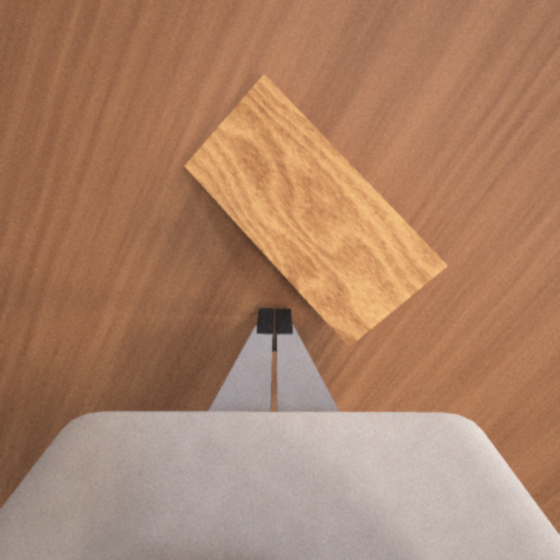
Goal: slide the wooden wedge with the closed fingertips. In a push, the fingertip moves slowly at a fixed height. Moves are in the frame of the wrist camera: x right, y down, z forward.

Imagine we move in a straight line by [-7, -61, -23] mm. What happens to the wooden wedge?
It slides, and turns clockwise by about 25° (seen from above).

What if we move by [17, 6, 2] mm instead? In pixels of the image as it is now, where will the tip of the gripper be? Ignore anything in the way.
[308, 327]
